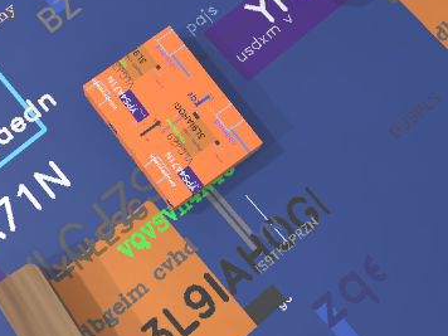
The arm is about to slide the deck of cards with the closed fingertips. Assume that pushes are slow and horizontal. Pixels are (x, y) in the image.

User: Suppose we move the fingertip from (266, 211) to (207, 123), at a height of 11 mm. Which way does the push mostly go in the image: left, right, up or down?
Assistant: up

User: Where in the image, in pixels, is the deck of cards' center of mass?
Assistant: (171, 118)

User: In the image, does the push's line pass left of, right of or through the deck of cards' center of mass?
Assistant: Right of it

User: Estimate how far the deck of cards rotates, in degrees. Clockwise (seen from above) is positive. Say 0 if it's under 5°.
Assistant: -24
